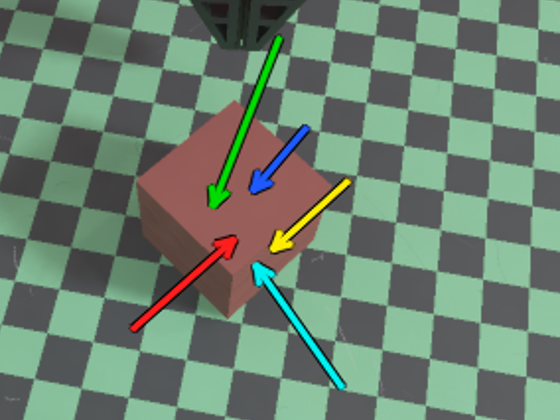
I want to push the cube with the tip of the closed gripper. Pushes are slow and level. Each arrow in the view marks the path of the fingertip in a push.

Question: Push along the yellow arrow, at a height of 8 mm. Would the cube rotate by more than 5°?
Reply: Yes
